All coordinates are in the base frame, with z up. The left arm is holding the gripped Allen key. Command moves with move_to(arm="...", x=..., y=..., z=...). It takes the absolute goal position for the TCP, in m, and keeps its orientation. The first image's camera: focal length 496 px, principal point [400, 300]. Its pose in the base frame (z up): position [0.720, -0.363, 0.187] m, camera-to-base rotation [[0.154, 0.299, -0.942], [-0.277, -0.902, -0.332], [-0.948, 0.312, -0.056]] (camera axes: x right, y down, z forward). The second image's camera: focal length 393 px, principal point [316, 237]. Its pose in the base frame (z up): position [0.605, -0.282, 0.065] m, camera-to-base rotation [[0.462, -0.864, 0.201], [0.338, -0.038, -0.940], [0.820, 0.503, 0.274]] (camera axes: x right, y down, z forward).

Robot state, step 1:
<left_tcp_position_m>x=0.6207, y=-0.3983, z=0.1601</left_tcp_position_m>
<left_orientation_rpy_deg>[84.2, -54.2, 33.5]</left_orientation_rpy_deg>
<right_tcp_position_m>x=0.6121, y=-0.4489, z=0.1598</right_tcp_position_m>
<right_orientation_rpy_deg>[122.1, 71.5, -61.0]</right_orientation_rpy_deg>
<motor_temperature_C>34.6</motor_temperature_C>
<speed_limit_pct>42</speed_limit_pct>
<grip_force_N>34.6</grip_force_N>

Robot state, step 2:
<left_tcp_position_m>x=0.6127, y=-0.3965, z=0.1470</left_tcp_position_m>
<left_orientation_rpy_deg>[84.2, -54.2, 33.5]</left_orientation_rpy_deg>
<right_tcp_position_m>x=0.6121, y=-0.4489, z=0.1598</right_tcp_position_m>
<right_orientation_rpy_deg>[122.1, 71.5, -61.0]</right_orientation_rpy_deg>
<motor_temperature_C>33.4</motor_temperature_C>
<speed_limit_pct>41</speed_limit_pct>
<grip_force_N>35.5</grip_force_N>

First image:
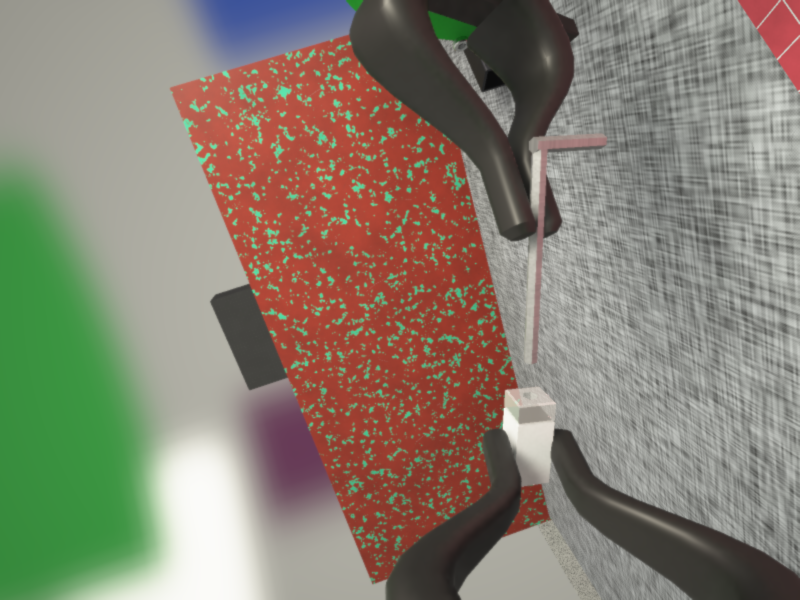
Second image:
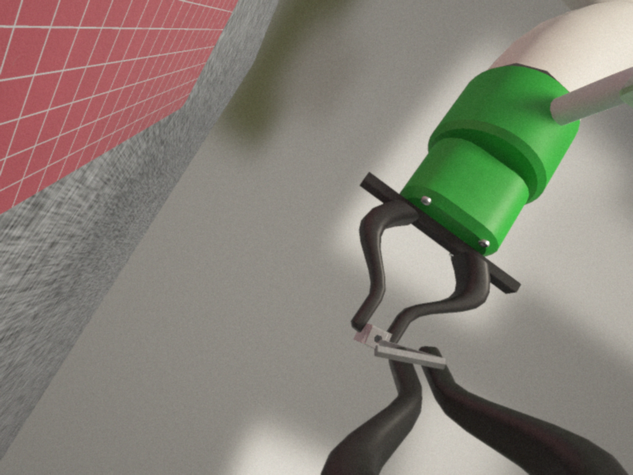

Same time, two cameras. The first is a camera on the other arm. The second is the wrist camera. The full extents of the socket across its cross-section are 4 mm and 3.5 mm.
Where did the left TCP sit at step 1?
x=0.6207, y=-0.3983, z=0.1601
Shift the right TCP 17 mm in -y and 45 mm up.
move_to(arm="right", x=0.6121, y=-0.4659, z=0.2048)
